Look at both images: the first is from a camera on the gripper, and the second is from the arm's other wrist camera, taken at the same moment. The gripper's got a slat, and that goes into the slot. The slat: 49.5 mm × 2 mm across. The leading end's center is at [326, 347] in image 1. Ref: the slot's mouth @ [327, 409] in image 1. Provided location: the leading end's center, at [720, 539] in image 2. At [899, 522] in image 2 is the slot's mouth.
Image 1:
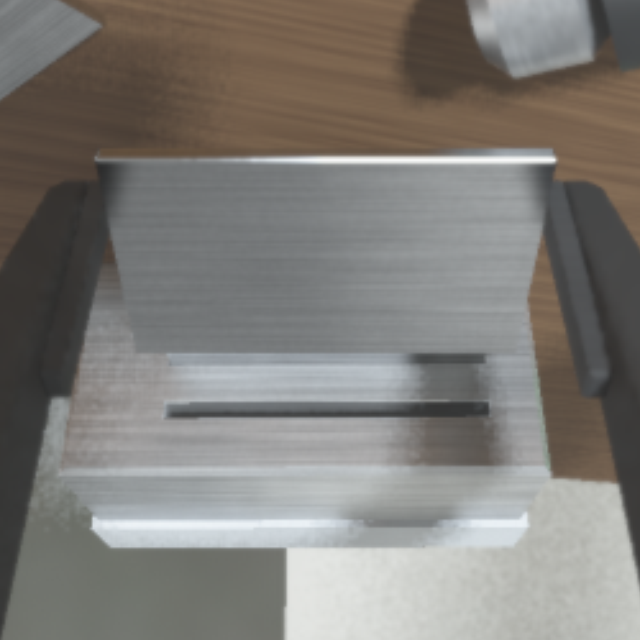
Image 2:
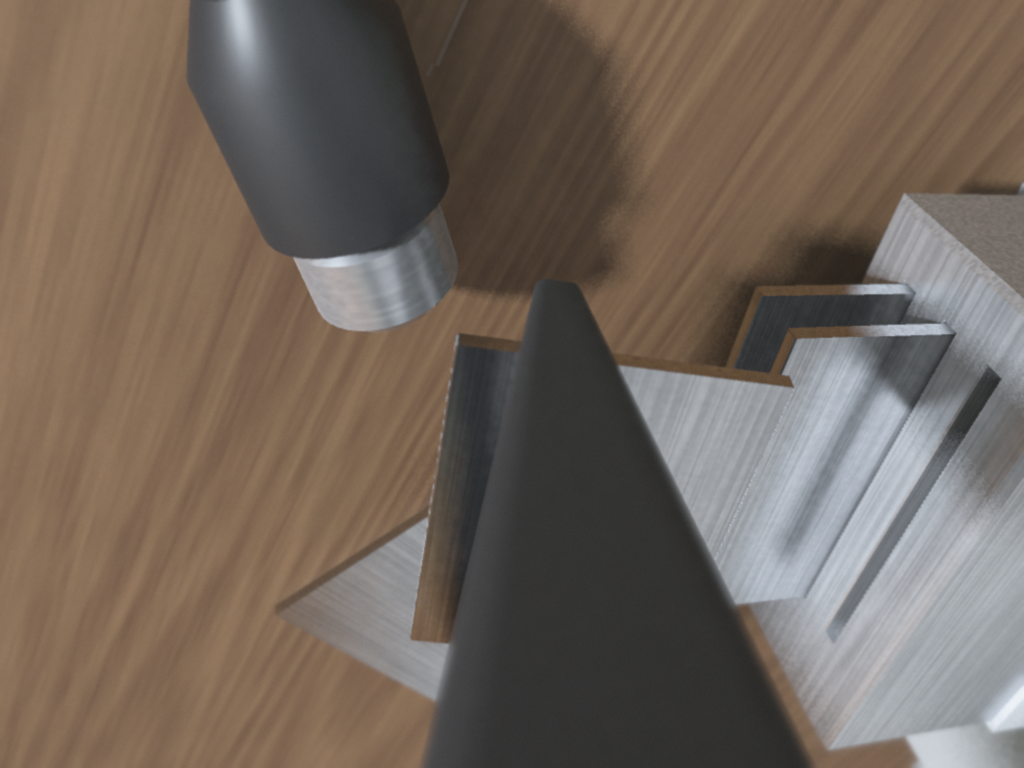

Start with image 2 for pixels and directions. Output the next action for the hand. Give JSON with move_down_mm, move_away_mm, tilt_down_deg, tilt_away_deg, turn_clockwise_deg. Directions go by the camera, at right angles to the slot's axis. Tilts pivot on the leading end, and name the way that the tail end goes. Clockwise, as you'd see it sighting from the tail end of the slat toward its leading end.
{"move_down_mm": 0.1, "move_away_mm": 0.1, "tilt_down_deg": 11, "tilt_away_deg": -8, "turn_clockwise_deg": 0}
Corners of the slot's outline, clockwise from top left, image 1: [165, 402], [489, 400], [490, 416], [164, 417]
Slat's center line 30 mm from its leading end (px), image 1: [326, 187]
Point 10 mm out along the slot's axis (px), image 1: [326, 387]
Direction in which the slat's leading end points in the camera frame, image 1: [0.00, 0.77, 0.63]
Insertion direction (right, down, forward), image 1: [0.01, 0.60, 0.80]
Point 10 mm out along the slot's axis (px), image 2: [832, 529]
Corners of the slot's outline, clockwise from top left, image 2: [986, 365], [999, 379], [832, 644], [824, 630]
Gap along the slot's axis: 25.7 mm
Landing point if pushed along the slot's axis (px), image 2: [899, 521]
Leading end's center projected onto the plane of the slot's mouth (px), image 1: [327, 408]
